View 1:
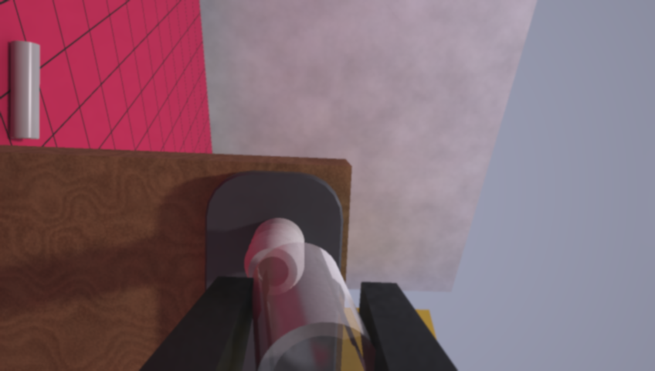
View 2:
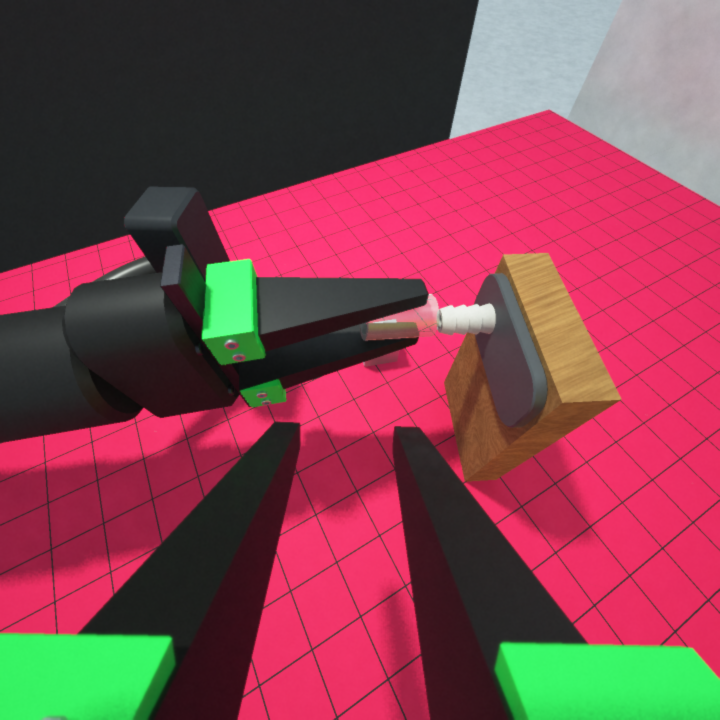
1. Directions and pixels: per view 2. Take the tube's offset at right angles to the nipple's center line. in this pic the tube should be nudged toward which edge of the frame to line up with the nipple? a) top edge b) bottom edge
b
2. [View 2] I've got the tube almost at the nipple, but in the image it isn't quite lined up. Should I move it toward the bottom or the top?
bottom
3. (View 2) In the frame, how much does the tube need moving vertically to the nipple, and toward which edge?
2.8 mm, toward the bottom edge
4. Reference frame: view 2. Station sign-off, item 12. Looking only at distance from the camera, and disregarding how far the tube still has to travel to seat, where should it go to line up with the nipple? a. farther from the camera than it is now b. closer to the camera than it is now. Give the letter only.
a
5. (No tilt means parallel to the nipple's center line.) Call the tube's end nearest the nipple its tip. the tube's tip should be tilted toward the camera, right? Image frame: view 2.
yes
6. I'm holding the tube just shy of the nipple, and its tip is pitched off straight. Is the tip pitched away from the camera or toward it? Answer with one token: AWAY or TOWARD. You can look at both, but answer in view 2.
AWAY
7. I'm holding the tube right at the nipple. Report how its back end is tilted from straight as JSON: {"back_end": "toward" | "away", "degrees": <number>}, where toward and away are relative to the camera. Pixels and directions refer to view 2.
{"back_end": "toward", "degrees": 10}
